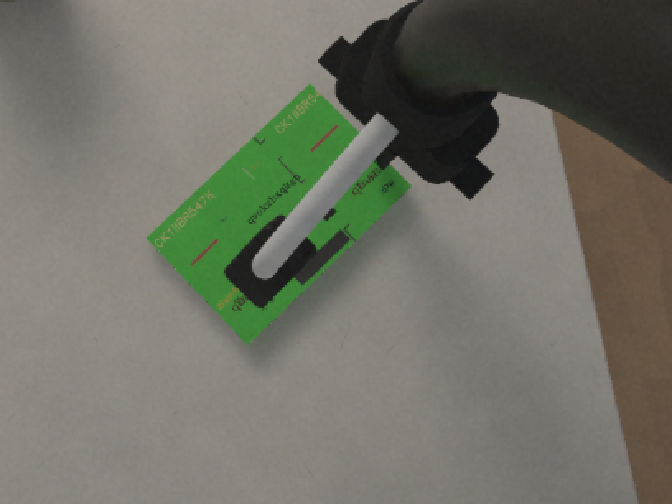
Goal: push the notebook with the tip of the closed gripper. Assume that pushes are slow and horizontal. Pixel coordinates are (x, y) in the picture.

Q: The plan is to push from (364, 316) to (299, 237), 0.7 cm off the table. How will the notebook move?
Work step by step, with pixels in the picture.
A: In the picture, it goes mostly up.
The center of mass is at (279, 213).
The push's line passes through the center of mass.
Pushing up, through the center of mass, slides it with almost no turn.
Answer: It slides along with almost no turn.
